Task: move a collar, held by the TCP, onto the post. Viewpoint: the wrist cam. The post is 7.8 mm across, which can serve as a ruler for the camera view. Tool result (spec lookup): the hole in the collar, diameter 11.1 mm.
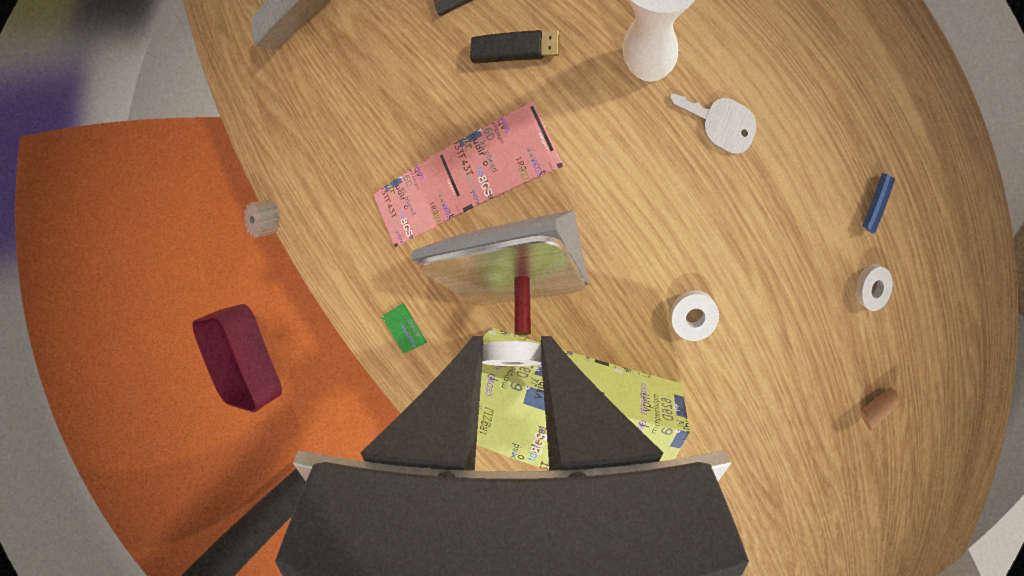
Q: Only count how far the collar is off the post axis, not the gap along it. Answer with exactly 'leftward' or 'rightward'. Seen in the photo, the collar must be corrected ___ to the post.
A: rightward
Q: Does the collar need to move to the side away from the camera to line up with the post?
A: Yes
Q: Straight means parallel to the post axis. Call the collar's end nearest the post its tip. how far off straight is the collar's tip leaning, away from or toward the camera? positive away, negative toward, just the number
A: -2°
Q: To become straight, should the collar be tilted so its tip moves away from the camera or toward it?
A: It should be tilted so its tip moves away from the camera.
